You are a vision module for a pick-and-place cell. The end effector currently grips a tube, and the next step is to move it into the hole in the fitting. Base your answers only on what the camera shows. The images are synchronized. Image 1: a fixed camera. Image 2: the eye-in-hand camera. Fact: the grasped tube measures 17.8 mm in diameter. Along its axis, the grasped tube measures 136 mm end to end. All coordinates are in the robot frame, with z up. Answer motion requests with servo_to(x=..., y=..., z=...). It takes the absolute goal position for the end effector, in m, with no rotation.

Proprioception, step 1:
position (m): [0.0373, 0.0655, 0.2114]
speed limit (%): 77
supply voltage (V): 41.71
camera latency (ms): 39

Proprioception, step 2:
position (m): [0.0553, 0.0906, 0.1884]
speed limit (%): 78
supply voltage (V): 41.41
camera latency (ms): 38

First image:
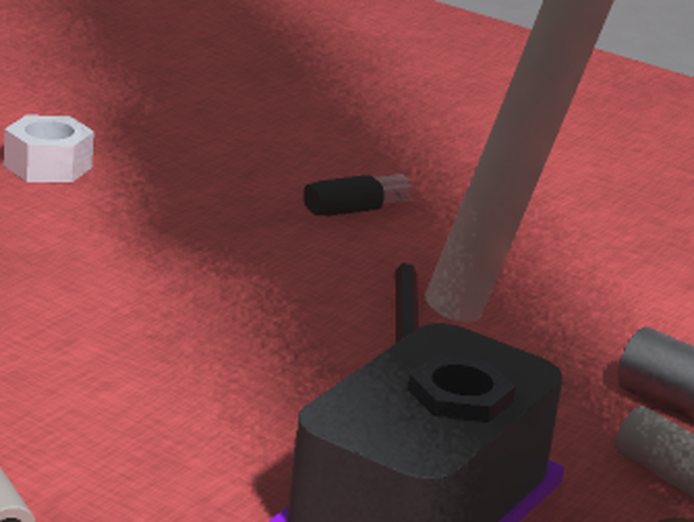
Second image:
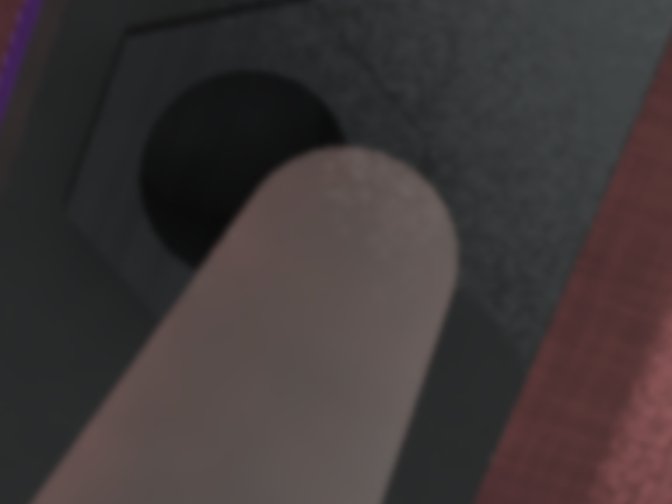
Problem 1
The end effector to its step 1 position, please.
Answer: servo_to(x=0.0373, y=0.0655, z=0.2114)
